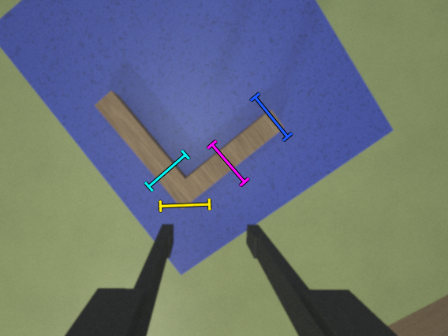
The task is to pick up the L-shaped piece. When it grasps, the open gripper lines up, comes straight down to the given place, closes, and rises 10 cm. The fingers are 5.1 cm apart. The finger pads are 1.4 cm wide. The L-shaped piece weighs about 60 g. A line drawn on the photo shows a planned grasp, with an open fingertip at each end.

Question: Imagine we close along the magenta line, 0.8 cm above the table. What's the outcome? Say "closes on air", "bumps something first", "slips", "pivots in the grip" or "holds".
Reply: holds
